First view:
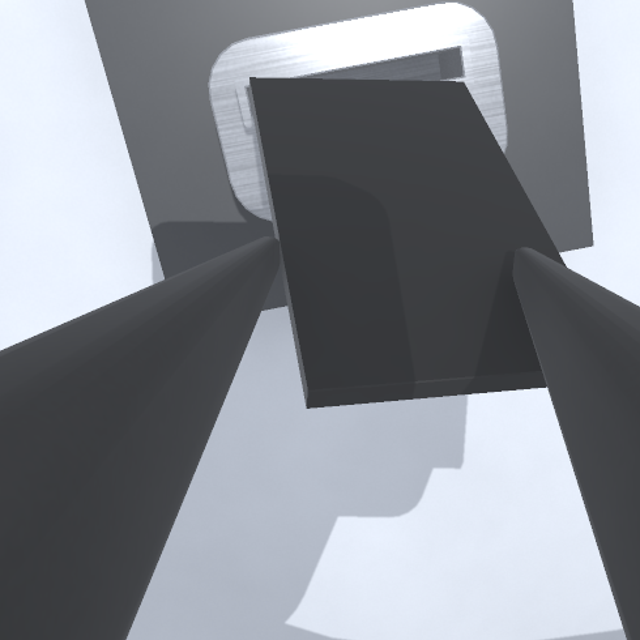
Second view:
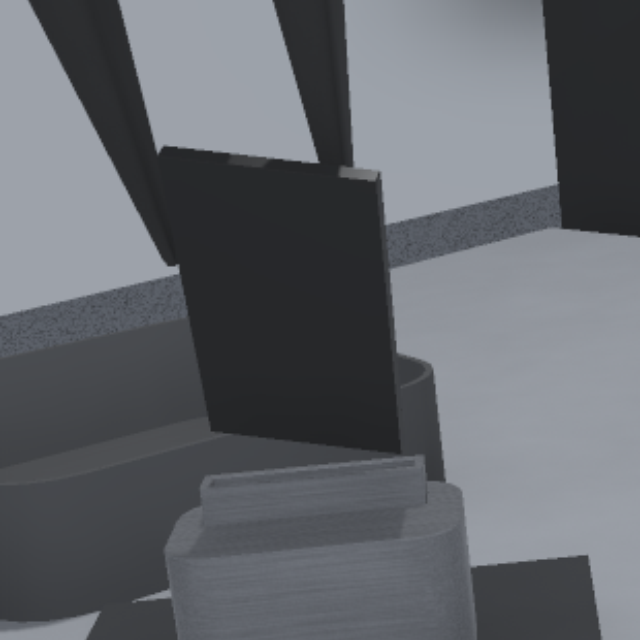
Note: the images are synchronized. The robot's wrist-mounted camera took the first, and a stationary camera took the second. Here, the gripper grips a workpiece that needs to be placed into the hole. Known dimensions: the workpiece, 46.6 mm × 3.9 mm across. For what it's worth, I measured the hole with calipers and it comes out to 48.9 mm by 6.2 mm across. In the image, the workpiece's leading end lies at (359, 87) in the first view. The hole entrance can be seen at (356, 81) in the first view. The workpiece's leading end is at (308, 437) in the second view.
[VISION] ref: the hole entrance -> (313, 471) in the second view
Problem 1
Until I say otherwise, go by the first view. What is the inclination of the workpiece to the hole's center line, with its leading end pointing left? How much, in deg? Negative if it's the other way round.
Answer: 8
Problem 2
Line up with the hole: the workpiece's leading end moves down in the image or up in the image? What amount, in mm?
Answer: up, 1 mm
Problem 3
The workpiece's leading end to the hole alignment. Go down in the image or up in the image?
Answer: up
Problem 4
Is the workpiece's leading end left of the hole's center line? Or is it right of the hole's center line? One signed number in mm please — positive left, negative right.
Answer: 0
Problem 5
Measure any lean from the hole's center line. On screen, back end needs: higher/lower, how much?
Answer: Higher, 29°
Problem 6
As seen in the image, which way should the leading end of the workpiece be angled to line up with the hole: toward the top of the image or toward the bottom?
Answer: bottom
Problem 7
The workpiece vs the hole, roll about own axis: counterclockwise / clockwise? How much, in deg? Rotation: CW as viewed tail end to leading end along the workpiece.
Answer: clockwise, 13°
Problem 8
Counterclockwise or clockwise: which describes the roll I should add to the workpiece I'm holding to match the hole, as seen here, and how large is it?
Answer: Counterclockwise, 13°.
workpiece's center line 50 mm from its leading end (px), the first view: (413, 234)
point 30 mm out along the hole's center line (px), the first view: (363, 79)
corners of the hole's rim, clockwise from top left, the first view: (246, 87), (459, 47), (463, 76), (252, 116)
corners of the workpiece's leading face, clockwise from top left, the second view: (216, 420), (405, 443), (401, 454), (211, 432)
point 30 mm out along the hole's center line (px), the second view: (297, 353)
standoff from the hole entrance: 9 mm
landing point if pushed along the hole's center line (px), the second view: (313, 473)
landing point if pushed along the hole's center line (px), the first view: (357, 87)
